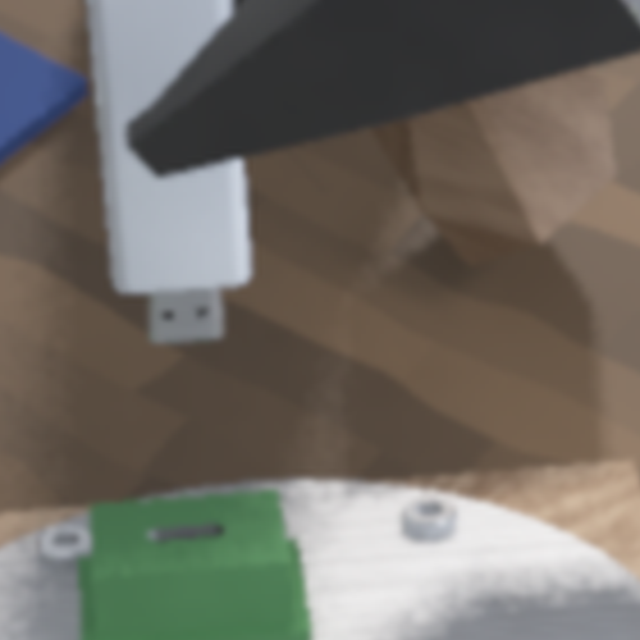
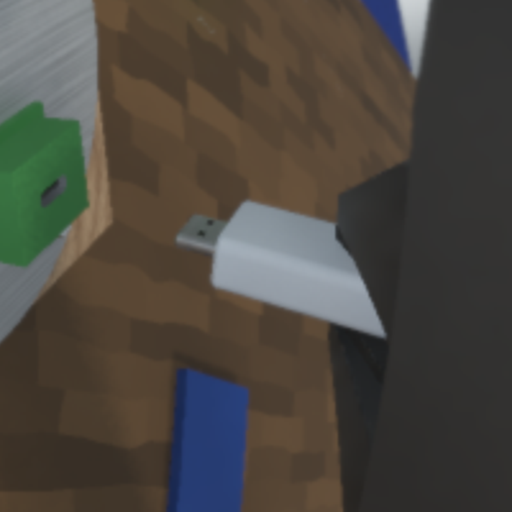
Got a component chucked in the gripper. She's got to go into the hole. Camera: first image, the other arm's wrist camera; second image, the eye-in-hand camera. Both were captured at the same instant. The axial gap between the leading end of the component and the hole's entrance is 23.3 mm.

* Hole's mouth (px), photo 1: (187, 532)
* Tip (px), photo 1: (187, 338)
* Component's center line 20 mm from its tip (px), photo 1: (172, 162)
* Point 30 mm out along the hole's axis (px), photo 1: (167, 293)
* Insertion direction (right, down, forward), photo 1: [0.07, 0.87, 0.48]
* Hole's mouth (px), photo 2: (53, 191)
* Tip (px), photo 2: (184, 229)
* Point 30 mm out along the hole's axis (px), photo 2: (230, 216)
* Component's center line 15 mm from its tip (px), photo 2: (280, 256)
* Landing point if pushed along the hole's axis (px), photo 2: (50, 209)
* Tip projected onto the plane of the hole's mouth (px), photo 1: (201, 520)
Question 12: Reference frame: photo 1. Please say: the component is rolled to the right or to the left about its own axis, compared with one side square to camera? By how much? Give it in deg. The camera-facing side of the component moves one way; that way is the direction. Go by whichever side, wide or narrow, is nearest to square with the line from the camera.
Hard to tell from this view: probably between 14° left and 15° right. A closer look or another angle would help.
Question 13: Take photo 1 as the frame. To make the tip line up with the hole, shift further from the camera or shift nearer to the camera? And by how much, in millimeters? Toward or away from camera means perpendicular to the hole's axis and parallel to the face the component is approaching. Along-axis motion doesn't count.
2 mm nearer
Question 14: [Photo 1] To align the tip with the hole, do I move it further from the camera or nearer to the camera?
Nearer
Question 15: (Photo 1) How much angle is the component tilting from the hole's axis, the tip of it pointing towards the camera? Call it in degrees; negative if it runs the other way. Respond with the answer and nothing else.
7
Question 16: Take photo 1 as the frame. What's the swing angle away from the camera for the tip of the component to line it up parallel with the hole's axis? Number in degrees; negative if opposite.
7
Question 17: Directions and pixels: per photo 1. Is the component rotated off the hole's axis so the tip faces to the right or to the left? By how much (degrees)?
0°
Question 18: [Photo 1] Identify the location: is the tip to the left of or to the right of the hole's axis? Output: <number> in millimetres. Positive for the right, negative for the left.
2
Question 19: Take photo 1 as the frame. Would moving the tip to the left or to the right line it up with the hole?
Left
